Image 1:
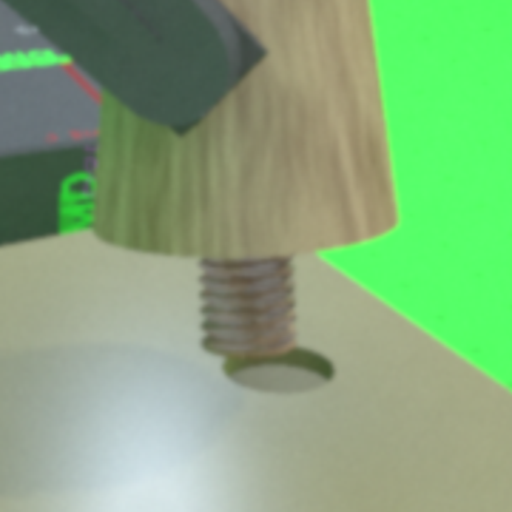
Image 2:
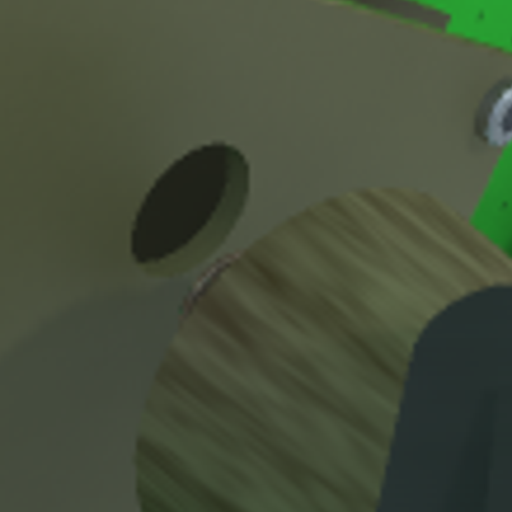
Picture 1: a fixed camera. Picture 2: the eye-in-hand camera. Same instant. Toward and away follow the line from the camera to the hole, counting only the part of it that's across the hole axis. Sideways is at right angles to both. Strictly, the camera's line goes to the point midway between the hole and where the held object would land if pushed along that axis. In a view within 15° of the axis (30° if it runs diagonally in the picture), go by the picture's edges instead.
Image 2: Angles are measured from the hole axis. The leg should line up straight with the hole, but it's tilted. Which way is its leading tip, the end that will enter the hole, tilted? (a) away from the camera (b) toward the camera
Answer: a

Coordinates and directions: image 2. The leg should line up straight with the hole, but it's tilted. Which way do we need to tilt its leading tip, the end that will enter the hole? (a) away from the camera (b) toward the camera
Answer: b

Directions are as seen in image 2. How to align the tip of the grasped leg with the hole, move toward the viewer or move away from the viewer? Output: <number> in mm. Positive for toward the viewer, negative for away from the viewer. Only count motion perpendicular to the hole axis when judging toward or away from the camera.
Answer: +5

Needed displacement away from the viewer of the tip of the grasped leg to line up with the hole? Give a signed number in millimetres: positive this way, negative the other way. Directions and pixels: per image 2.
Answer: -5
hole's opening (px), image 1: [278, 368]
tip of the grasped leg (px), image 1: [249, 346]
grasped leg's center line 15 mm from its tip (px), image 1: [244, 201]
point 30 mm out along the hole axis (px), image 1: [288, 97]
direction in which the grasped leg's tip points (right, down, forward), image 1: [0.06, 0.98, 0.20]
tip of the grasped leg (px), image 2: [231, 305]
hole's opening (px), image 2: [192, 211]
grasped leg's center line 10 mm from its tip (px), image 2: [306, 366]
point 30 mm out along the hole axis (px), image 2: [488, 420]
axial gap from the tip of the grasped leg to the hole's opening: 5 mm
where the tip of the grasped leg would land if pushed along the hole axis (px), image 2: [189, 274]
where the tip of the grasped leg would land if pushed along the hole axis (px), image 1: [247, 390]
